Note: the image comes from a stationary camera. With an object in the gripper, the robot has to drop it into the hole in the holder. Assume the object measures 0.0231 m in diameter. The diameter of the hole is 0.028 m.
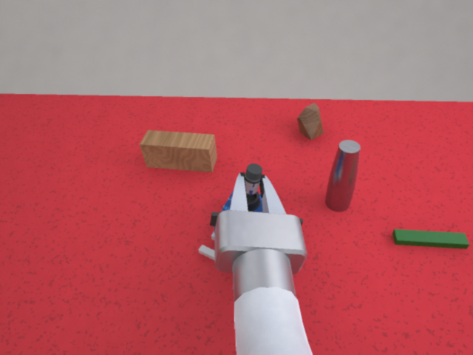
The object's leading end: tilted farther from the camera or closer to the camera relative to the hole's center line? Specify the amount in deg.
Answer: closer, 1 degree
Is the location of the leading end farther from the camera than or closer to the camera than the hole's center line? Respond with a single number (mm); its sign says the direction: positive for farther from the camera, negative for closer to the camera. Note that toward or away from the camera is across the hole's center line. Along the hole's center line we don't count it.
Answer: -1.7
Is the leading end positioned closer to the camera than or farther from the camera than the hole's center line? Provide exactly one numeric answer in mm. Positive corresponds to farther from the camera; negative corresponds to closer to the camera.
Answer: -1.7
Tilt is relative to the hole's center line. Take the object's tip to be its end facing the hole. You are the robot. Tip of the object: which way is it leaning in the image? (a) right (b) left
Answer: b
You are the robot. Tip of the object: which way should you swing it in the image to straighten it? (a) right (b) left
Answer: a
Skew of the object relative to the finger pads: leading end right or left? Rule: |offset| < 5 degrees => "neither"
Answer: neither
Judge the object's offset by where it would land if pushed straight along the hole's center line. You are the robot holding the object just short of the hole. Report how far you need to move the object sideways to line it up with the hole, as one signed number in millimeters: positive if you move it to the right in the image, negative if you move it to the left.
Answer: -2.6 mm
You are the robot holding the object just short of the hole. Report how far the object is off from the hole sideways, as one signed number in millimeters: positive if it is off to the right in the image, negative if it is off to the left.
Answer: +2.6 mm
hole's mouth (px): (247, 195)
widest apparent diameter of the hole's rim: 19 px
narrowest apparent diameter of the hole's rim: 14 px
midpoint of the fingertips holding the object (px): (251, 176)
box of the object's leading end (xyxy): [242, 186, 255, 195]
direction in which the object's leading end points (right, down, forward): [-0.17, 0.71, 0.69]
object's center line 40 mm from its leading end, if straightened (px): (248, 170)
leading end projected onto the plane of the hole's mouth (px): (249, 196)
